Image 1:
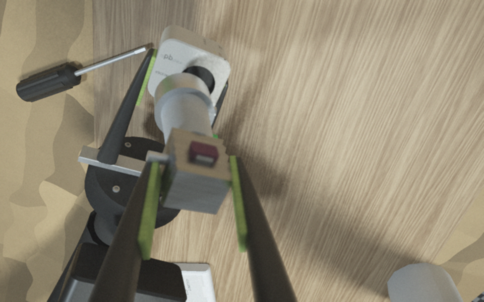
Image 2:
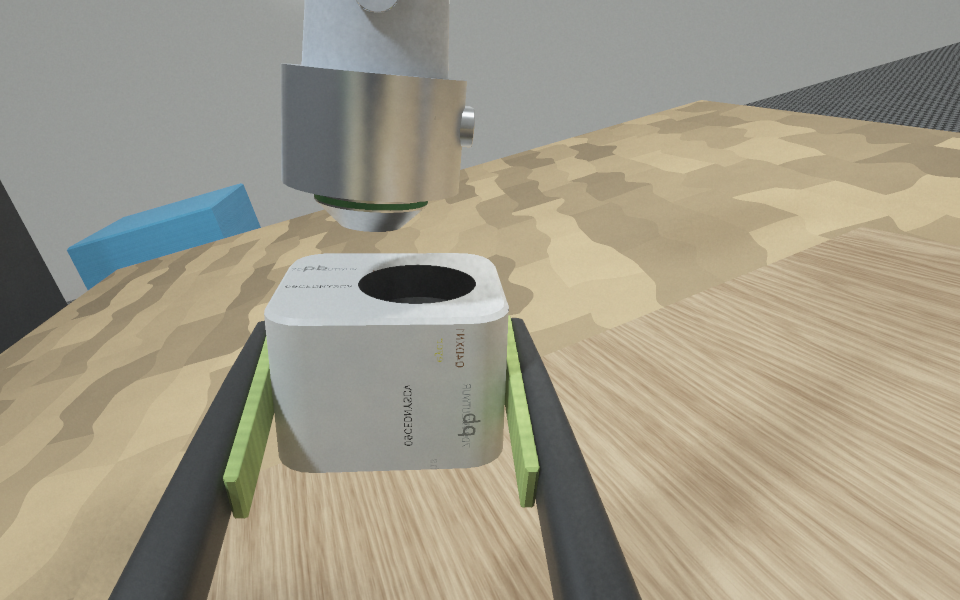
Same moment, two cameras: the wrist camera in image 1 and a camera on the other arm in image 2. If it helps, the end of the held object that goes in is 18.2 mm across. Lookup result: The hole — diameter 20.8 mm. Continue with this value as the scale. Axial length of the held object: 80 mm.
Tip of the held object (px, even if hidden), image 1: (181, 93)
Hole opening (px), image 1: (196, 83)
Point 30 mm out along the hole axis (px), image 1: (198, 108)
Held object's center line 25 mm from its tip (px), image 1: (185, 116)
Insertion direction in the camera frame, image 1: [-0.15, -0.58, 0.80]
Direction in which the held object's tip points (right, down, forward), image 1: [-0.22, -0.57, 0.79]
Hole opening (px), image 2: (417, 282)
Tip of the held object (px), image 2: (370, 224)
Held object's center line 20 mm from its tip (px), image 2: (375, 98)
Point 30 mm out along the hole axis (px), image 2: (415, 107)
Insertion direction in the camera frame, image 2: [-0.03, 0.93, 0.36]
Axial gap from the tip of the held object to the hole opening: 11.5 mm
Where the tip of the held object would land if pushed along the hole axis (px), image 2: (373, 289)
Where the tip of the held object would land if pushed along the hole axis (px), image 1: (181, 84)
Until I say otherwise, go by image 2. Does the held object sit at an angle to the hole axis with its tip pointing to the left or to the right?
Left
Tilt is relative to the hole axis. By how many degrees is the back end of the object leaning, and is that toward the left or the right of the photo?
4°, toward the right.
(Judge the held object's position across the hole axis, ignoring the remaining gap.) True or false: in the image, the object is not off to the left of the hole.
False
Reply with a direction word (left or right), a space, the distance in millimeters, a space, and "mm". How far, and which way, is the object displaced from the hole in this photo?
left 7.7 mm
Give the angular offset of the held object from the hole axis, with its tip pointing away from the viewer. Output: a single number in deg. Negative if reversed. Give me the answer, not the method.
-2
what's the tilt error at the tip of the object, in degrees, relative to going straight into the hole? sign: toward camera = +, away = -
+2°
